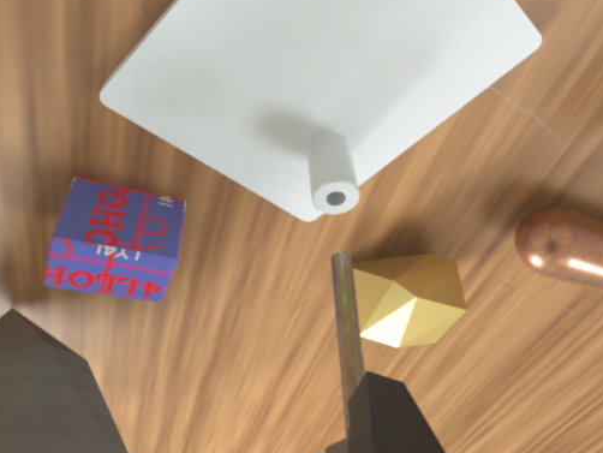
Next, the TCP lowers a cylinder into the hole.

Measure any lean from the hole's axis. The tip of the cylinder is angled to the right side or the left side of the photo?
It is angled to the right side.
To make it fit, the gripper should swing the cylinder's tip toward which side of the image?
Left
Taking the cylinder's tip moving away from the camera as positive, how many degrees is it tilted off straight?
-3°
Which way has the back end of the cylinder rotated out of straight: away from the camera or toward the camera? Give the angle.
Away from the camera, 3°
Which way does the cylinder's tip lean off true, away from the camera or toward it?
Toward
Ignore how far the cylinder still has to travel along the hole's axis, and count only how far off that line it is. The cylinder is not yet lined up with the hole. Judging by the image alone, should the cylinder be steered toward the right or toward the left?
Toward the right
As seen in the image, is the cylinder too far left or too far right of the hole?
Too far left
